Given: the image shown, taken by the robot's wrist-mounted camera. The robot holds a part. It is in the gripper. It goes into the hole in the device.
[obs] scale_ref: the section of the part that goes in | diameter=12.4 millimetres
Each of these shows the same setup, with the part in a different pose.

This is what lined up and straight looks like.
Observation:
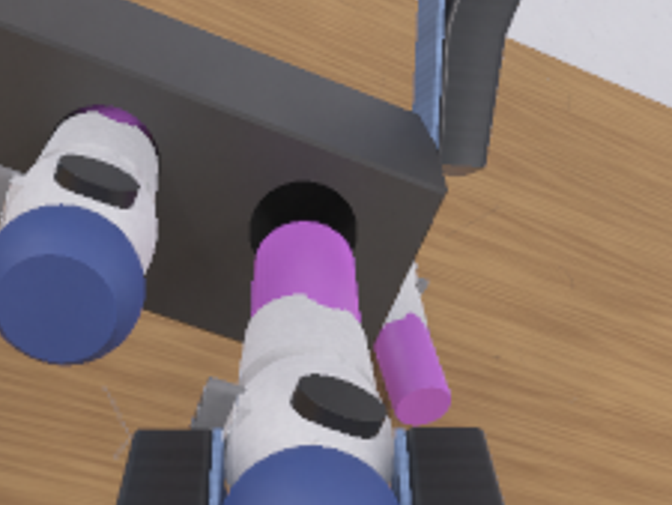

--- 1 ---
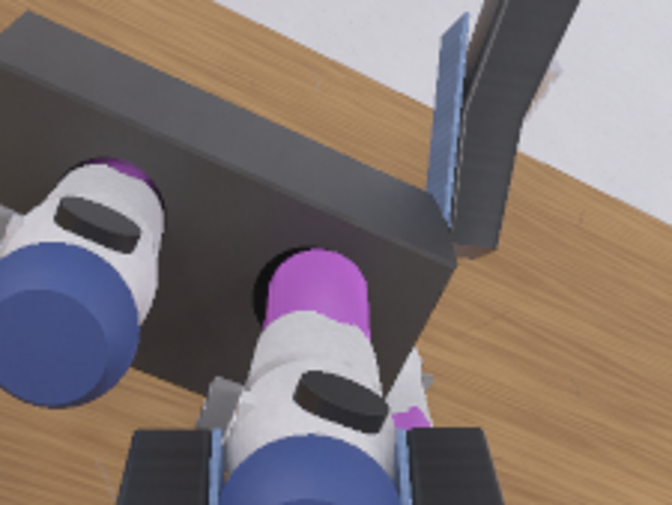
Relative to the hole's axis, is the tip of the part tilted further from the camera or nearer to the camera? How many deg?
0 degrees
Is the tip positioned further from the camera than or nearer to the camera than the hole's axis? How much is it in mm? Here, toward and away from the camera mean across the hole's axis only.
Nearer, 1.3 mm
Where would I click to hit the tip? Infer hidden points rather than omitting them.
[318, 295]
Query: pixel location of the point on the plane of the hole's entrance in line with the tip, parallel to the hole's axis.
[318, 290]
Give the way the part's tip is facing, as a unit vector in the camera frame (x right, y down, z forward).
[0.02, -0.49, 0.87]
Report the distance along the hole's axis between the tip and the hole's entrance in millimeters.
1.8 mm

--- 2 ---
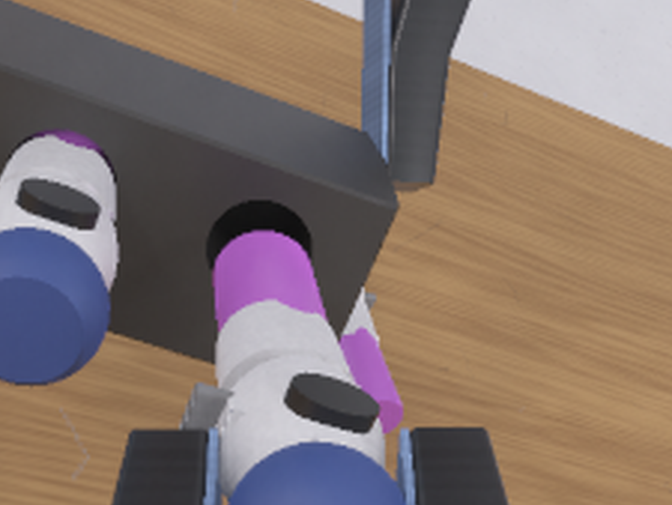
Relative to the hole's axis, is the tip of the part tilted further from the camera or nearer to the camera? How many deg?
Further, 1 degree
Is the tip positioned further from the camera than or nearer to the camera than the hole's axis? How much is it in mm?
Nearer, 1.9 mm
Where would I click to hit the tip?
[261, 276]
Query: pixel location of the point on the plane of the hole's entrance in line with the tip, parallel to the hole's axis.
[258, 237]
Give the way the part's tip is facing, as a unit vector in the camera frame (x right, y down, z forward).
[-0.12, -0.54, 0.83]
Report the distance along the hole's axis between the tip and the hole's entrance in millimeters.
12.0 mm

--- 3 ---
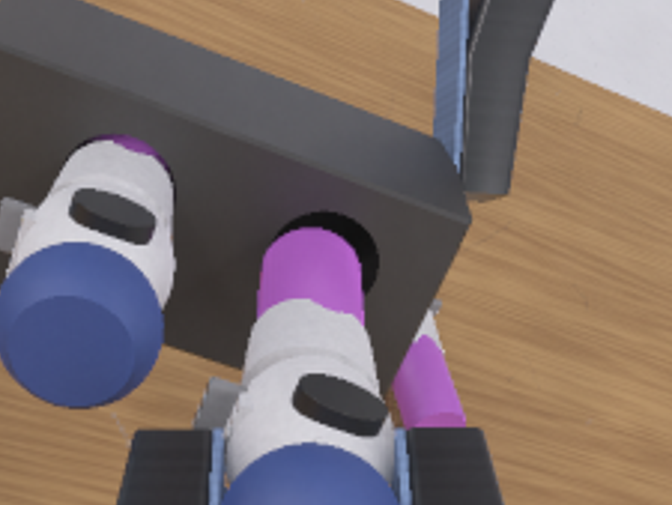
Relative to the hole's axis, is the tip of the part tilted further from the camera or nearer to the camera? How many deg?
Further, 1 degree
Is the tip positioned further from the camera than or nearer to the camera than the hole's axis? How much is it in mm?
Nearer, 0.2 mm
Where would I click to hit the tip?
[310, 273]
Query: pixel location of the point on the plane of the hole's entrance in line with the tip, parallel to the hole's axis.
[310, 263]
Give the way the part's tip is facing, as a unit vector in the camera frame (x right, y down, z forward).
[0.00, -0.55, 0.84]
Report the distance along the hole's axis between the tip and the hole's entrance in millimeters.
2.8 mm

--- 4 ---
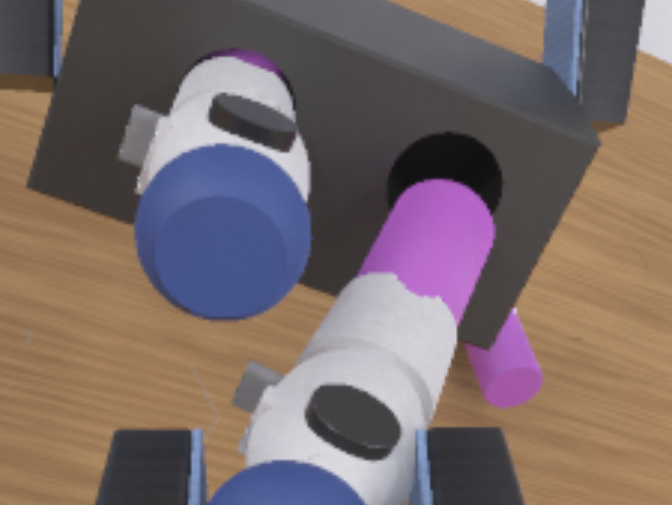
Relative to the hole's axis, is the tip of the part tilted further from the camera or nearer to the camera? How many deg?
Nearer, 4 degrees
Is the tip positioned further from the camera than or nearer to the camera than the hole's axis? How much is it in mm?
Further, 1.9 mm
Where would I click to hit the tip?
[444, 223]
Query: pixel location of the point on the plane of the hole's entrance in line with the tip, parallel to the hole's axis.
[439, 204]
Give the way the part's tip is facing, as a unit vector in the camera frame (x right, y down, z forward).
[0.32, -0.66, 0.68]
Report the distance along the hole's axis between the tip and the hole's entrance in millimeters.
5.7 mm

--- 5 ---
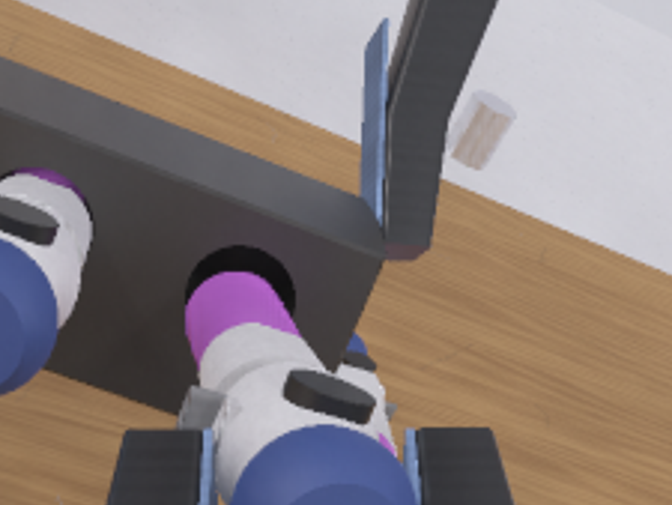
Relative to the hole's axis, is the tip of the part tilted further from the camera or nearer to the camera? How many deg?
Further, 2 degrees
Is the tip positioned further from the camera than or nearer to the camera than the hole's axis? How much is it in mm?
Further, 1.4 mm
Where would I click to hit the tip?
[233, 317]
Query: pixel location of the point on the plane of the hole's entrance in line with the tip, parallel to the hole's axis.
[234, 309]
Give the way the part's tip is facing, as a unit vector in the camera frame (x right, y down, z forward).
[-0.20, -0.43, 0.88]
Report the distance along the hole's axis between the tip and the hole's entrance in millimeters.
3.4 mm

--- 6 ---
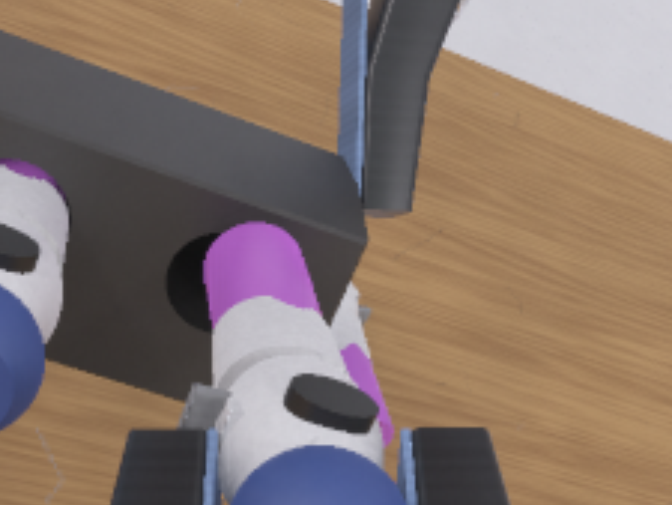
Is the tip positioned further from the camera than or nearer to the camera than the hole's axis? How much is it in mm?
Nearer, 3.8 mm
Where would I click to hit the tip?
[253, 267]
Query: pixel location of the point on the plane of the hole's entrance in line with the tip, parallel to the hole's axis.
[253, 258]
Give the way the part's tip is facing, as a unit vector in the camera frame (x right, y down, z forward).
[-0.14, -0.56, 0.82]
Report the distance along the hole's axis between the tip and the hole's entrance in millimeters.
2.7 mm

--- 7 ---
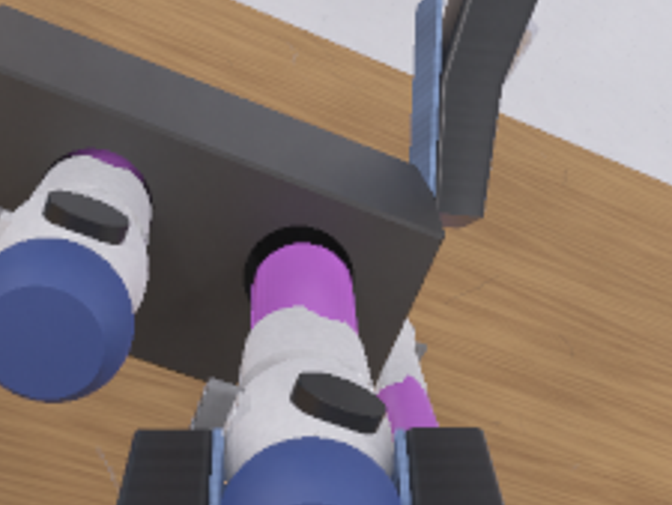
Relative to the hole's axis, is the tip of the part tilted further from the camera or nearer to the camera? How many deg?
0 degrees
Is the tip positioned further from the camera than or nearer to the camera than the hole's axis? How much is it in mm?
Nearer, 0.2 mm
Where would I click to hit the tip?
[302, 289]
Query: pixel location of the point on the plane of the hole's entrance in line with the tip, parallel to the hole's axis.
[302, 276]
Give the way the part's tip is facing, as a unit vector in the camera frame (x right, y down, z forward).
[-0.02, -0.51, 0.86]
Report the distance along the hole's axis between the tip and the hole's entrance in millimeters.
4.1 mm
